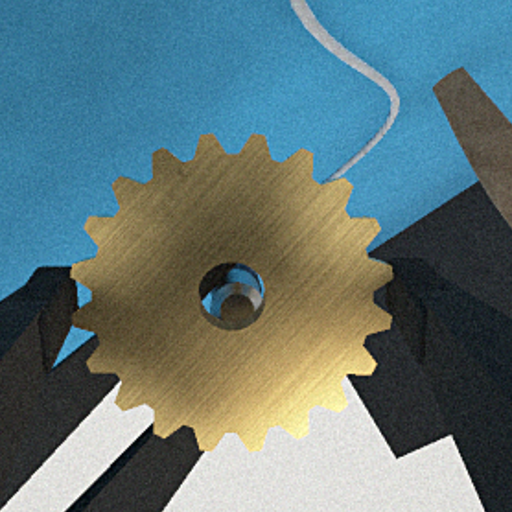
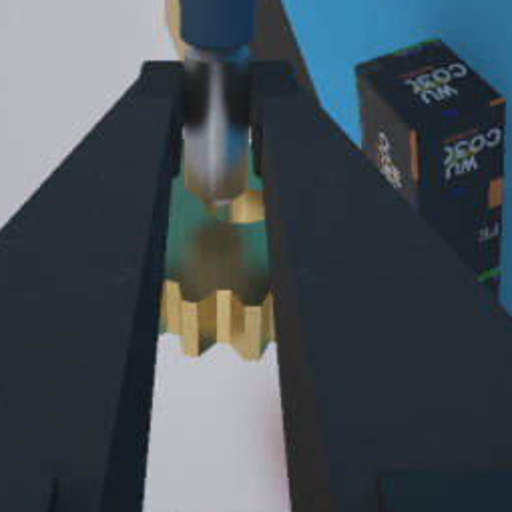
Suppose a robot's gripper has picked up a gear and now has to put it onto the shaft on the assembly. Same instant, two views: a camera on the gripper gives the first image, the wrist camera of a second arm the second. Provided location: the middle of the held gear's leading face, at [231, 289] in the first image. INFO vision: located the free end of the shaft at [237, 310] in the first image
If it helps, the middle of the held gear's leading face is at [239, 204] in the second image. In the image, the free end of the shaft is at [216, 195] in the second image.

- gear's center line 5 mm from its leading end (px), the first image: [231, 293]
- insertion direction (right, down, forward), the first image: [0.00, -0.12, 0.99]
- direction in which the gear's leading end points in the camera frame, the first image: [0.00, -0.12, 0.99]
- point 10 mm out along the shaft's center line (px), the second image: [216, 246]
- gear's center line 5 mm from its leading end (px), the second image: [239, 229]
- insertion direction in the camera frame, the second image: [0.00, -0.94, -0.35]
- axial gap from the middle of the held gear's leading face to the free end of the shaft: 3.2 mm
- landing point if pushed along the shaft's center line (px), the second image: [239, 188]
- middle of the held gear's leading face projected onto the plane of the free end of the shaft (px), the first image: [231, 287]
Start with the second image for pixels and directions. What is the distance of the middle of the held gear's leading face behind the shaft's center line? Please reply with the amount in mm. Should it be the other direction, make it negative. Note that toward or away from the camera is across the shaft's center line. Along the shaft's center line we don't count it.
2.6
